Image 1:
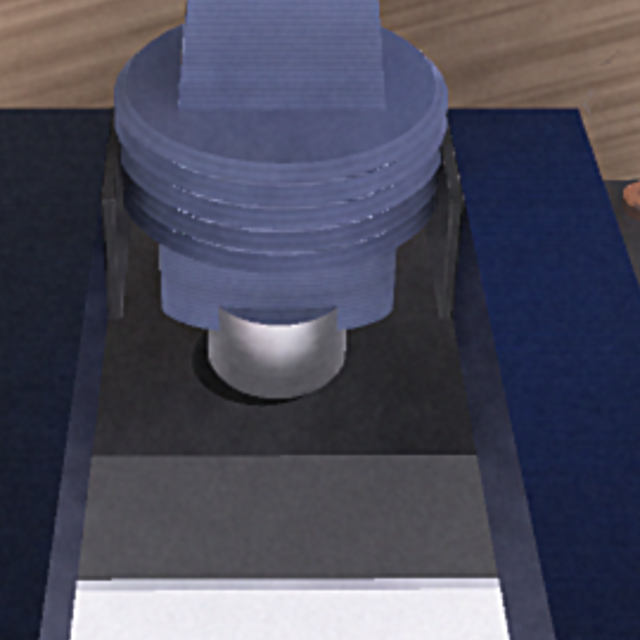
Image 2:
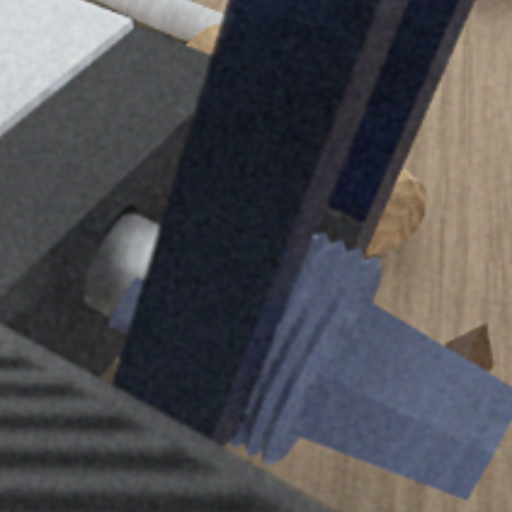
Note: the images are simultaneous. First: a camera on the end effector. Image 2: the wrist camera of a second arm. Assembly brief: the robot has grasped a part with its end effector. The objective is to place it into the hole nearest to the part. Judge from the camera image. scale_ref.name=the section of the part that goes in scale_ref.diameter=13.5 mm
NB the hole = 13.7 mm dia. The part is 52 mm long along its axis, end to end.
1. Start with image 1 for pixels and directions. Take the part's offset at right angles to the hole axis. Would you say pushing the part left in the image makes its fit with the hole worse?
No

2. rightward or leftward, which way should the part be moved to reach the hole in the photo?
leftward
